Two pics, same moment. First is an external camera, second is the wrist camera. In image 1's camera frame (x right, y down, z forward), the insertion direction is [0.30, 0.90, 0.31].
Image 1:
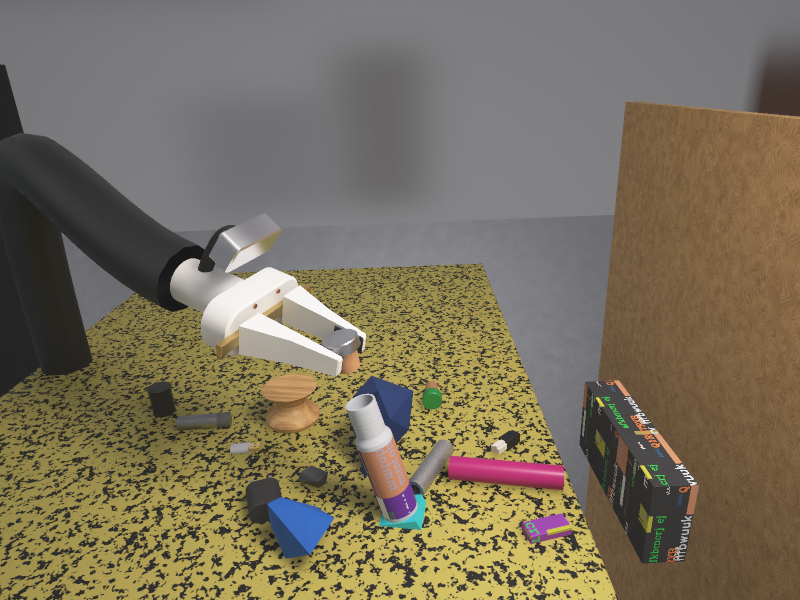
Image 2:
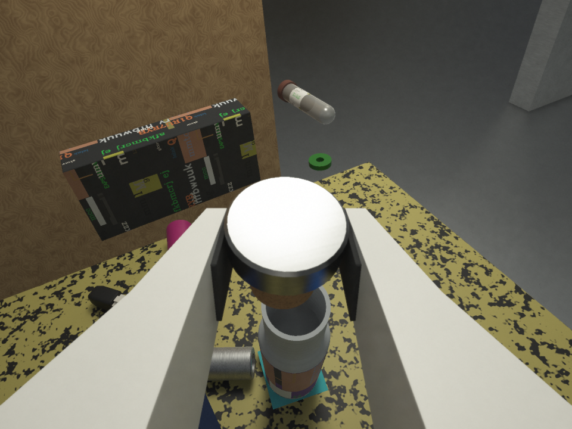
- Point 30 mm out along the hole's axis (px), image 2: (297, 275)
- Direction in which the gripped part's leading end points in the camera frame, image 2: [-0.05, 0.62, 0.78]
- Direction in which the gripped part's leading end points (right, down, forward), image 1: [0.23, 0.89, 0.39]
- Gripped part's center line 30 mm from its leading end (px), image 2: (286, 223)
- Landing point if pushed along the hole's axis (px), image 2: (283, 312)
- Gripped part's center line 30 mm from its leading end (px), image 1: (339, 339)
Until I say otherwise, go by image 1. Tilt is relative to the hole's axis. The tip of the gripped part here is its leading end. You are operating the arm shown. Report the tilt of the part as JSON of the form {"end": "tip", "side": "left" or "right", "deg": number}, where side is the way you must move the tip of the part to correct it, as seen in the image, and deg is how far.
{"end": "tip", "side": "right", "deg": 2}
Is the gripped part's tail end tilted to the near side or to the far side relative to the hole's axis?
Near side
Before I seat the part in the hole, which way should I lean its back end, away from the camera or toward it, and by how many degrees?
Away from the camera, by 6 degrees.
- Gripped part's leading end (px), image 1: (348, 367)
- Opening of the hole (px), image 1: (360, 402)
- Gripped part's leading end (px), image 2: (282, 278)
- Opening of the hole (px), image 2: (295, 305)
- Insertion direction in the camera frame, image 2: [0.00, 0.55, 0.84]
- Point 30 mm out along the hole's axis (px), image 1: (349, 374)
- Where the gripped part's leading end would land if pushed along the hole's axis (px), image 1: (360, 399)
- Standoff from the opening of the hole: 34 mm
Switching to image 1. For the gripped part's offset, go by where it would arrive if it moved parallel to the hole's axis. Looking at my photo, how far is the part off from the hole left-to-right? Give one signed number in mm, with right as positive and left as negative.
+1 mm
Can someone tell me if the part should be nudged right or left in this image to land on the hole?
It should be nudged left.
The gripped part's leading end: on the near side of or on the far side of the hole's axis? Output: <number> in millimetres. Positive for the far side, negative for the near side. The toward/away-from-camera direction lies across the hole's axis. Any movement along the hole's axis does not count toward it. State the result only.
6
